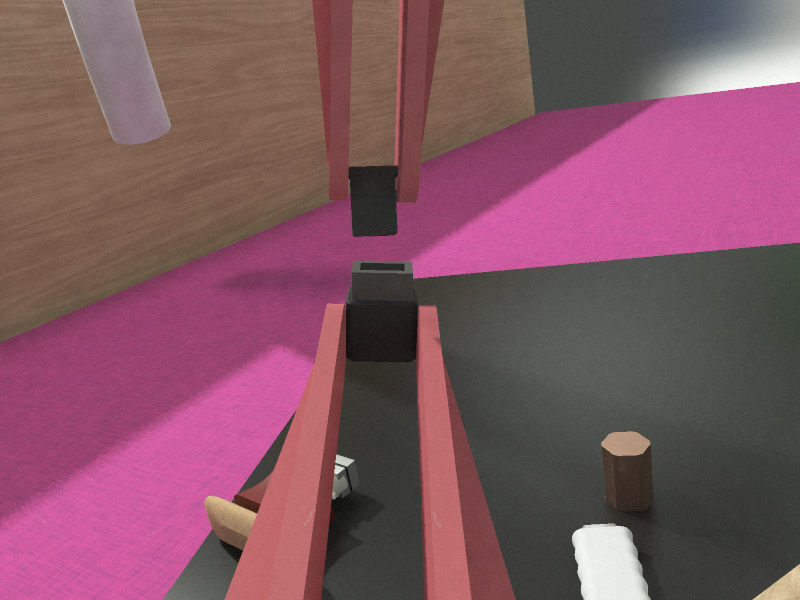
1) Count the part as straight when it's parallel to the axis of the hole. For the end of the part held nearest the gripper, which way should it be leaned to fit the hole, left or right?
right
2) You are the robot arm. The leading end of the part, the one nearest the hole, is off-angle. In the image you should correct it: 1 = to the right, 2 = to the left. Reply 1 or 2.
2
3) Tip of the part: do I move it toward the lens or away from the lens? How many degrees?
Away from the lens, 20°
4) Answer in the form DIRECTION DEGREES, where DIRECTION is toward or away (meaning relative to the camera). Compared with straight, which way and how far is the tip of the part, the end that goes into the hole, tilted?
toward 20
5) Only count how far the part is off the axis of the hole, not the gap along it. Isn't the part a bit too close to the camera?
Yes
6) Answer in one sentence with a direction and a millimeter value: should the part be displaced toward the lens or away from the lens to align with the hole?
It should be displaced 9 mm away from the lens.
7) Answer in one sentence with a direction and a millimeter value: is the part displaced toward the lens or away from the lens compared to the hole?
It is displaced 9 mm toward the lens.
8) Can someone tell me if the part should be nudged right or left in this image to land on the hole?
It should be nudged right.
